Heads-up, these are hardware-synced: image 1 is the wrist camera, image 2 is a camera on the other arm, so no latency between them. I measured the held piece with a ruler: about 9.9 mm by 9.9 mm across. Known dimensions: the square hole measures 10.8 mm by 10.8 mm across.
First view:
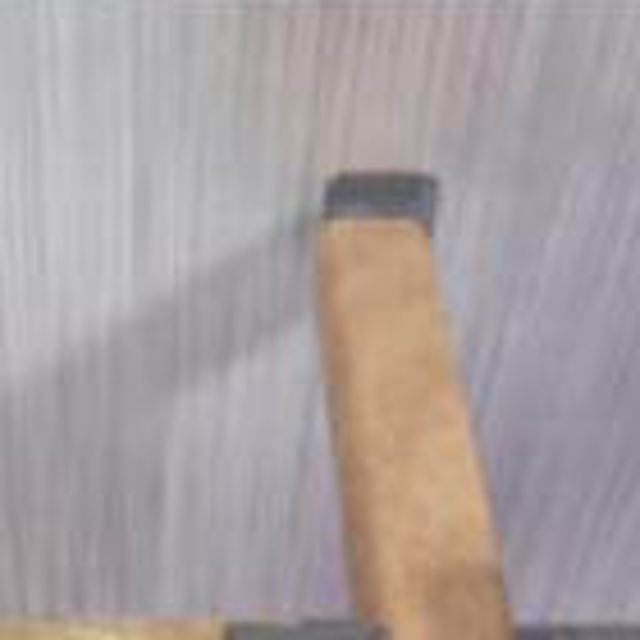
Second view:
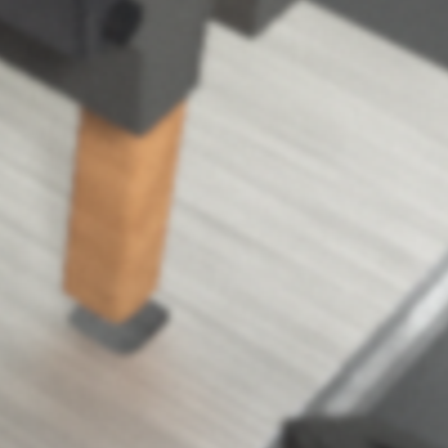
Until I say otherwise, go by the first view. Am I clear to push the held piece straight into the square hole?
Not yet. Move the held piece 1.9 mm right and 2.3 mm toward the camera. Then slide it straight in.
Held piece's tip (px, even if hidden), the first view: (365, 253)
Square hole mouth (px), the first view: (379, 214)
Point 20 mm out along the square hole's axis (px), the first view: (412, 390)
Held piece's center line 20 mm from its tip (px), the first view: (397, 435)
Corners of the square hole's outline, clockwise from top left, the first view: (326, 171), (445, 172), (429, 255), (316, 254)
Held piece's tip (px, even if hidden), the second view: (109, 288)
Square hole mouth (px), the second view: (119, 317)
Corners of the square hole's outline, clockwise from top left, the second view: (60, 320), (110, 273), (178, 313), (128, 361)
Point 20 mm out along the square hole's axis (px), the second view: (134, 203)
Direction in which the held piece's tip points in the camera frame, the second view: [-0.03, 0.61, 0.79]
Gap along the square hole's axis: 2.4 mm
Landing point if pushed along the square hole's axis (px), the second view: (108, 301)
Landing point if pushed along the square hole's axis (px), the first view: (362, 234)
